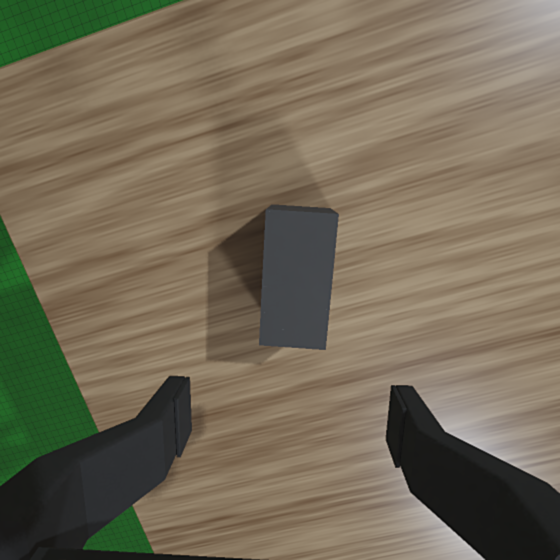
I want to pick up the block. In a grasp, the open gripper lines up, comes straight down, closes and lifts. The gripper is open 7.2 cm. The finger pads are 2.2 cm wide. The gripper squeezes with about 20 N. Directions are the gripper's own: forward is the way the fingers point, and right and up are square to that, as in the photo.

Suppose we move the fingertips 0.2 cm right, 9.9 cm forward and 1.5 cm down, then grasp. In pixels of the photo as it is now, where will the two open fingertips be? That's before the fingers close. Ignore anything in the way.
(236, 337) and (351, 342)

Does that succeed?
Yes
